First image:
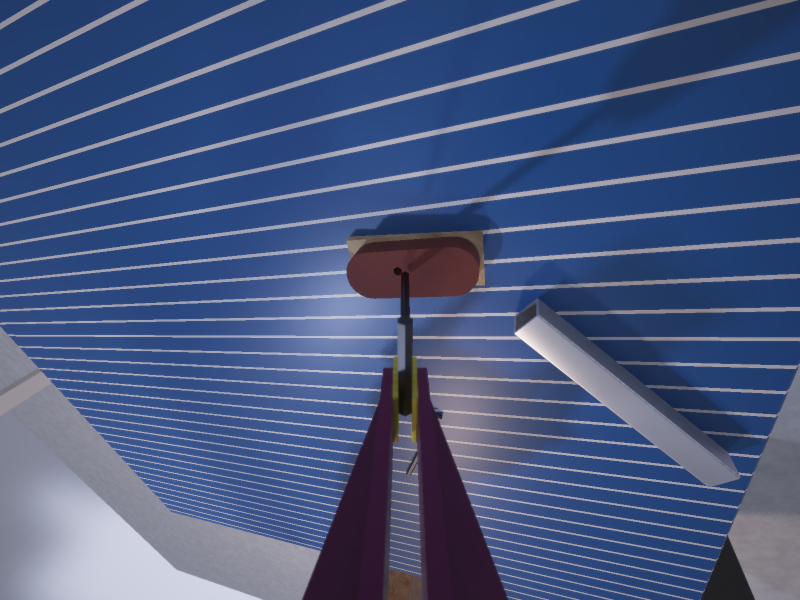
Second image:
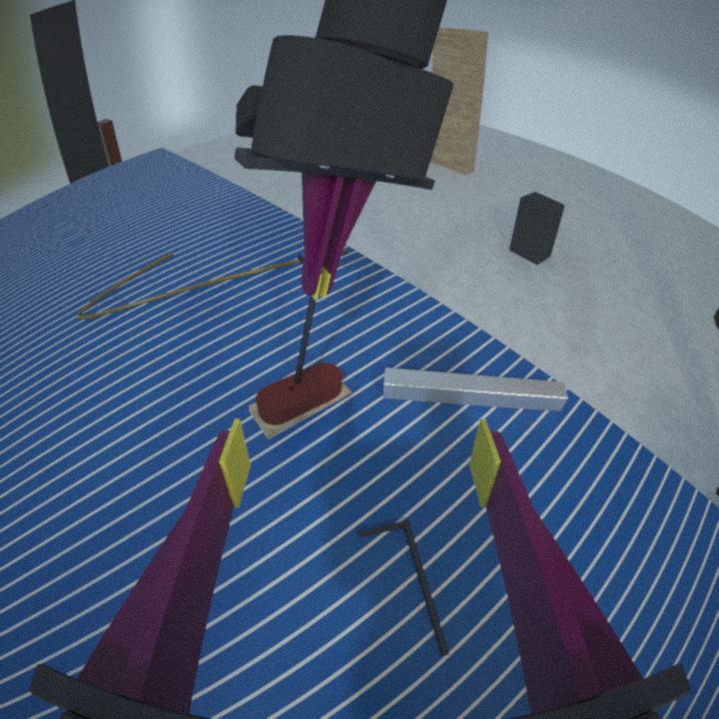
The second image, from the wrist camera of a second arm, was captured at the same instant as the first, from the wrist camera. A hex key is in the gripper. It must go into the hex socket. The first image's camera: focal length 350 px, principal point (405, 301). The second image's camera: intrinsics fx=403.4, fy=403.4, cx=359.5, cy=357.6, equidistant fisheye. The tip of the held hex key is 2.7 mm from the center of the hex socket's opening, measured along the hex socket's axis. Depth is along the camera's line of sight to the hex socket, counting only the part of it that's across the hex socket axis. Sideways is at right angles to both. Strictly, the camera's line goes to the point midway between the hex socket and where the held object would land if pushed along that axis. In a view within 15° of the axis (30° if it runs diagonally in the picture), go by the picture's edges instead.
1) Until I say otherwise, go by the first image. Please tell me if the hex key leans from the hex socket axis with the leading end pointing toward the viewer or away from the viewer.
Away
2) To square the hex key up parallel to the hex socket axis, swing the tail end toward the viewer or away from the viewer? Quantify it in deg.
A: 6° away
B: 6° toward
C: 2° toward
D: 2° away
A
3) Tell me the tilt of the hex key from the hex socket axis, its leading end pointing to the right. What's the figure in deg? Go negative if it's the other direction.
-10
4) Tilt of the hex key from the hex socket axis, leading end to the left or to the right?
Left
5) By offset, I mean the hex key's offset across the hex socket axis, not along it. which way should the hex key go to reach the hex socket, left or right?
left
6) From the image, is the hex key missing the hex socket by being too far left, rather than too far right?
No
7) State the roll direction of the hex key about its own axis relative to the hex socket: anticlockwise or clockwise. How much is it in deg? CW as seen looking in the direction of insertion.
Can't tell exactly from this view: somewhere between 14° clockwise and 17° anticlockwise. I'd look again from closer, or from another side.
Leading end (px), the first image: (405, 274)
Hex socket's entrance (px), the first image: (397, 271)
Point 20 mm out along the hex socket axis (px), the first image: (386, 293)
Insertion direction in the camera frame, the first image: [0.21, -0.52, 0.83]
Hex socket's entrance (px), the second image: (291, 387)
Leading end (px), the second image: (296, 382)
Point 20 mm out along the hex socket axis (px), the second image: (289, 364)
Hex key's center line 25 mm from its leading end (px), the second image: (302, 351)
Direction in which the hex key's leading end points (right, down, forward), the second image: [-0.23, 0.79, 0.57]
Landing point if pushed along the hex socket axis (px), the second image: (296, 385)
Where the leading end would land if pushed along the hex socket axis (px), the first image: (406, 272)
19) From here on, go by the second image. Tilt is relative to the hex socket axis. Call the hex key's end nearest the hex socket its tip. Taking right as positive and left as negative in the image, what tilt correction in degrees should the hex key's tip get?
11°
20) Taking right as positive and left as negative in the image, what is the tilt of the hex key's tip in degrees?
-11°
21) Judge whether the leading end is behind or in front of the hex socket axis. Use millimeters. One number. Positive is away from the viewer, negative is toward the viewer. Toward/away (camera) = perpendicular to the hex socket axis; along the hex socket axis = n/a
1
